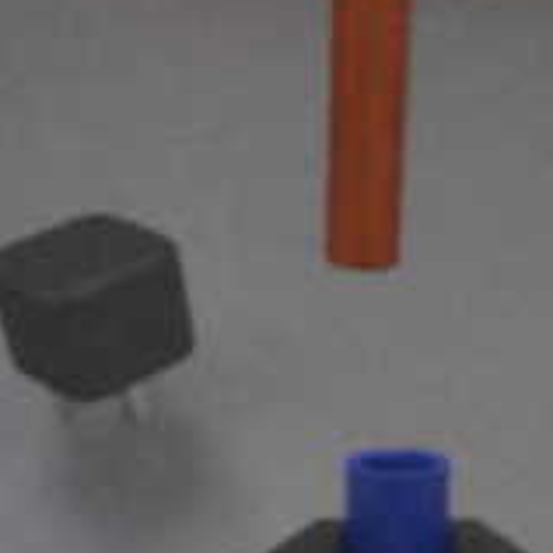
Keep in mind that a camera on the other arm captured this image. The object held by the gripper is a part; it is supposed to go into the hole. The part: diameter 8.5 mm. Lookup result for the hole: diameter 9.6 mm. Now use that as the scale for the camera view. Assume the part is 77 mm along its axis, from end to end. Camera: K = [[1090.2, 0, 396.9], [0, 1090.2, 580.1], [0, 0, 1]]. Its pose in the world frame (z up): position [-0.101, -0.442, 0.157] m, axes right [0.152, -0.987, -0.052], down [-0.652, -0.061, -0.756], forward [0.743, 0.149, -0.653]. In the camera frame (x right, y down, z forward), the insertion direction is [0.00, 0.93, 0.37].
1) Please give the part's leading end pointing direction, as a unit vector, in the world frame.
[-0.34, 0.05, -0.94]
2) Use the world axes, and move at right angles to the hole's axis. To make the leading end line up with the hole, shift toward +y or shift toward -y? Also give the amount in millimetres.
3.6 mm -y
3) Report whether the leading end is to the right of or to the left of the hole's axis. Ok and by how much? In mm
4.1 mm left
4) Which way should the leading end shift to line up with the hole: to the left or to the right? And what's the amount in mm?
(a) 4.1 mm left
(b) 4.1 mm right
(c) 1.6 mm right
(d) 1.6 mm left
b
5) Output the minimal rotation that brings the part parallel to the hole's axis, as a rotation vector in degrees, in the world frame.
[-3, -1, 1]
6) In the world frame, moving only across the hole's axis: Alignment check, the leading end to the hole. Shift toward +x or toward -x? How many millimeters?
2.8 mm +x
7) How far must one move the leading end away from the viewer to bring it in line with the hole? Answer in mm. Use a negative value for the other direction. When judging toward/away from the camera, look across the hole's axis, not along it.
2.3
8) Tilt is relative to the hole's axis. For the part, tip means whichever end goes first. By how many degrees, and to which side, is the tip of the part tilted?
2.8° to the left
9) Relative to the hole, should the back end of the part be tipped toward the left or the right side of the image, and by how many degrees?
Toward the left side, 2.8 degrees
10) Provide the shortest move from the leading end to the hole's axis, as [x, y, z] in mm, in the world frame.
[2.8, -3.6, -1.0]
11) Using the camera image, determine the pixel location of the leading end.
(361, 267)
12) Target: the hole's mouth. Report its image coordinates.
(397, 461)
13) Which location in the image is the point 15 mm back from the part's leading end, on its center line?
(367, 123)
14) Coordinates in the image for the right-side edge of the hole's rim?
(436, 461)
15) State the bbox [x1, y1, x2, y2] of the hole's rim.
[358, 451, 436, 472]
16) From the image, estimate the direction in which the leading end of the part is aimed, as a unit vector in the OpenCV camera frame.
[-0.05, 0.93, 0.37]
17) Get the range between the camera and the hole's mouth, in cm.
13.4 cm
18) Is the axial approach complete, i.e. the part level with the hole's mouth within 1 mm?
No
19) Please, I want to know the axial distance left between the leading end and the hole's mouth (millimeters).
23.1
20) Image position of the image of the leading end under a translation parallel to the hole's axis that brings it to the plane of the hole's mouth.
(363, 466)
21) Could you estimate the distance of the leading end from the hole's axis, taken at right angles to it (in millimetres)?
4.7
